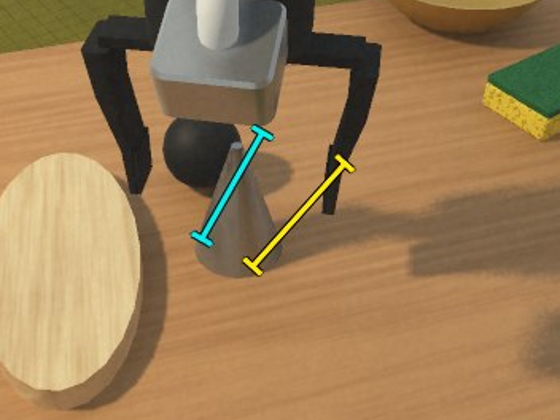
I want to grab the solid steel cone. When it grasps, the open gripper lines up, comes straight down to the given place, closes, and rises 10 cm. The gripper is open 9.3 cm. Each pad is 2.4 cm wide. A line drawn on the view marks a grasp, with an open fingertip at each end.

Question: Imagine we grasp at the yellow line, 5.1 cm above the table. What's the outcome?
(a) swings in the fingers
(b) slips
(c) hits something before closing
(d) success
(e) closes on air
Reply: e
